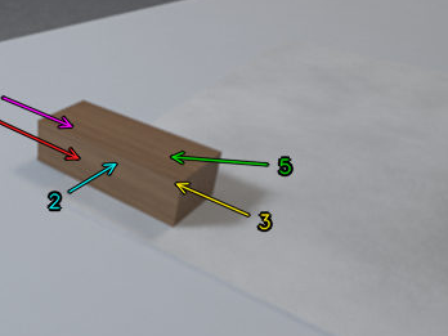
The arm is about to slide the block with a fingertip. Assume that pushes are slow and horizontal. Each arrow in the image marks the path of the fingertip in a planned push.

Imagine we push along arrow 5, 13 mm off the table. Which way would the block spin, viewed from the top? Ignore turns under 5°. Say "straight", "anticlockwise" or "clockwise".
clockwise
